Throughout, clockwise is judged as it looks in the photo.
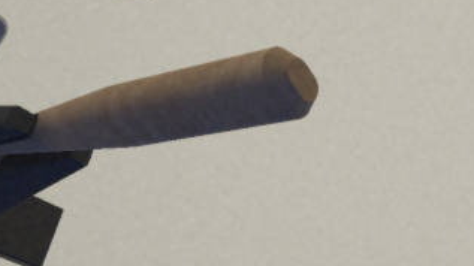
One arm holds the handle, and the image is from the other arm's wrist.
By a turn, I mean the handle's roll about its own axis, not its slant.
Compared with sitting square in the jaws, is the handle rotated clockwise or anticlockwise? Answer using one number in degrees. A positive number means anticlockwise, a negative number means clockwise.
-21
